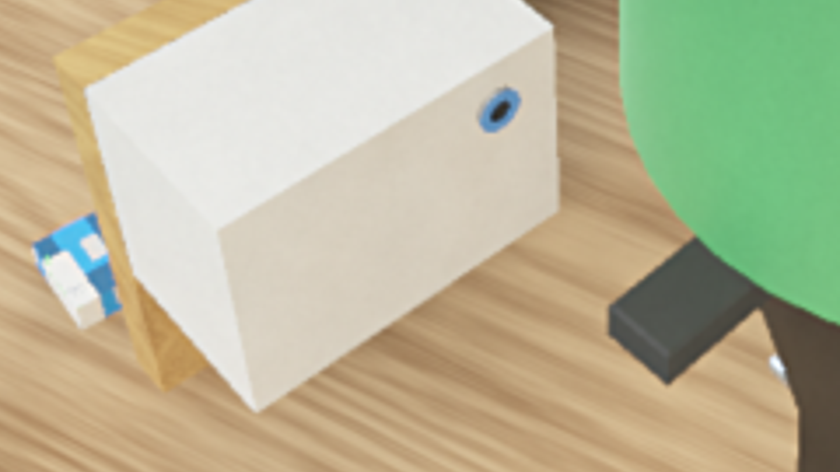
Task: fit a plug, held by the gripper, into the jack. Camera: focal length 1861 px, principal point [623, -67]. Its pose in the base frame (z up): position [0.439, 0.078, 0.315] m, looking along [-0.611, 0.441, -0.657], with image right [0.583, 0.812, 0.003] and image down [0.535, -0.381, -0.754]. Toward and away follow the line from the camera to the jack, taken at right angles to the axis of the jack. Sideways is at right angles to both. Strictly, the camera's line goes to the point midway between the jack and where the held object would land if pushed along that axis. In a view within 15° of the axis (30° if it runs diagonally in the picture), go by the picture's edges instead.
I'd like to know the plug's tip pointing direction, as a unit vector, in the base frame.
[-1.00, 0.02, -0.08]

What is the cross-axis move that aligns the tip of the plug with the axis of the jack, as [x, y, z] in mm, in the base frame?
[0.0, 0.2, 1.8]

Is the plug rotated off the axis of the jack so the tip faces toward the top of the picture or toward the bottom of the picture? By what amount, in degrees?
Can't tell exactly from this view: somewhere between 16° up and 27° down. I'd look again from closer, or from another side.

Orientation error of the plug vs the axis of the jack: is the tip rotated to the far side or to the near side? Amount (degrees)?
Can't tell exactly from this view: probably between 14° to the near side and 29° to the far side. I'd look again from closer, or from another side.

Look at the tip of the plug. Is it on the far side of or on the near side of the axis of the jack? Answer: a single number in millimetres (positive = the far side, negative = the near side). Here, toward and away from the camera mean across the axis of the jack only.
1.5

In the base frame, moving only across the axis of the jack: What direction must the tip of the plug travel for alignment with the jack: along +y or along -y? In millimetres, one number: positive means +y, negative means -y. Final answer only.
0.2
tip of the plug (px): [776, 358]
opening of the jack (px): [500, 111]
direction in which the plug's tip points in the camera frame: [-0.57, -0.48, 0.67]
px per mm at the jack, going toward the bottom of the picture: 5.7

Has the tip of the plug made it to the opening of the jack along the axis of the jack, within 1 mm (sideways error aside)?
no
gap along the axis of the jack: 68.4 mm
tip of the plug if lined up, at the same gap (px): [778, 350]
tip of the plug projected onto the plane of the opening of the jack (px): [499, 119]
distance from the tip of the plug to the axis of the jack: 1.9 mm
